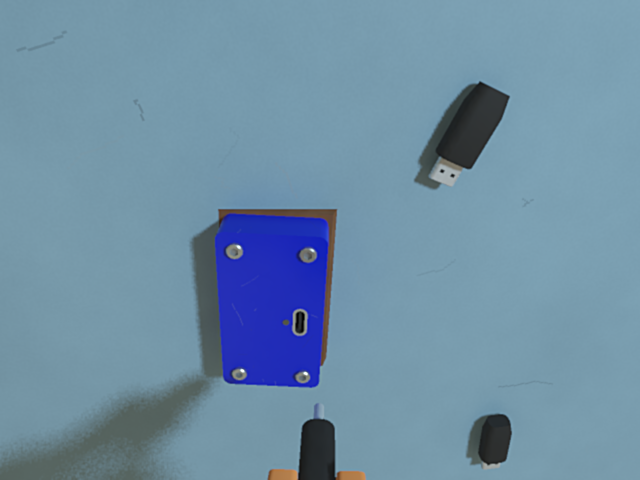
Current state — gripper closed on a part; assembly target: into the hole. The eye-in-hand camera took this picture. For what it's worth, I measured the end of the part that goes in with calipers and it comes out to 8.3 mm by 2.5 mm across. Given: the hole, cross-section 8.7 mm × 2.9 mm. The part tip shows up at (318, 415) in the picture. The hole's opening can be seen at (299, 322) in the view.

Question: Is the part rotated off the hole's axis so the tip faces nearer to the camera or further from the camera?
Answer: Further
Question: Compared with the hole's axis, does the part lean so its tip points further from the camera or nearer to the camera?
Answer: Further
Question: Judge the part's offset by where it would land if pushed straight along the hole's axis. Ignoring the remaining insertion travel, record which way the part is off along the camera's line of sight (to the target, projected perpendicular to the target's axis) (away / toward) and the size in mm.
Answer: Away, 5.3 mm
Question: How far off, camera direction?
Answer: 5.3 mm too far from the camera.
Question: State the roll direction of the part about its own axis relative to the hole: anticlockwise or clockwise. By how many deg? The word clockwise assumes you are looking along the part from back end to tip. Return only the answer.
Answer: 1.8 degrees anticlockwise
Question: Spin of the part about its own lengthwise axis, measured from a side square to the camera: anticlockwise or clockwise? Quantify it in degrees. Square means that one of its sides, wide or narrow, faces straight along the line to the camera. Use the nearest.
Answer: 0.2 degrees anticlockwise
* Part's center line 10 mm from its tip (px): (317, 445)
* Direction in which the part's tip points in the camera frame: [0.02, -0.37, 0.93]
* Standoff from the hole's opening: 30.5 mm
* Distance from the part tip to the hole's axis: 8.4 mm
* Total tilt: 6.6 degrees
